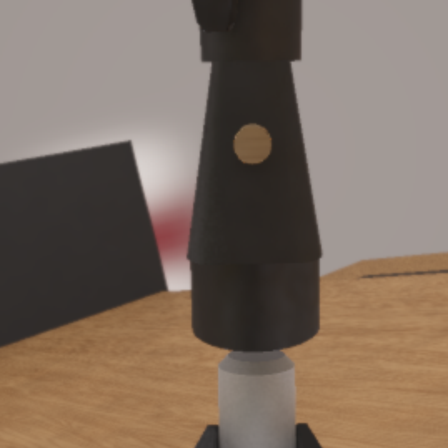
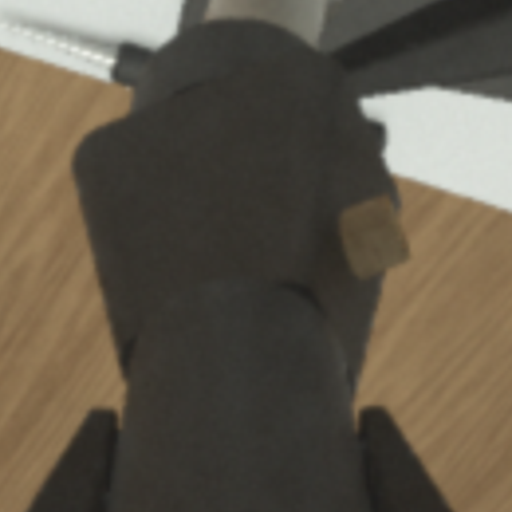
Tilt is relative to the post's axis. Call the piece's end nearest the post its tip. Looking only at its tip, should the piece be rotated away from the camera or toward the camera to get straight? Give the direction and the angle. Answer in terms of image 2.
Toward the camera, 5°
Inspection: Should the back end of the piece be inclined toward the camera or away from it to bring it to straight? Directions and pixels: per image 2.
The back end should be inclined 5° away from the camera.
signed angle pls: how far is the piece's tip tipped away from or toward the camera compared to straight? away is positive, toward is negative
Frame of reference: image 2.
+5°
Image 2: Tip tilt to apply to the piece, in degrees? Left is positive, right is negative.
-7°
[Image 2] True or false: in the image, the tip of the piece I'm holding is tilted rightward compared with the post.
False
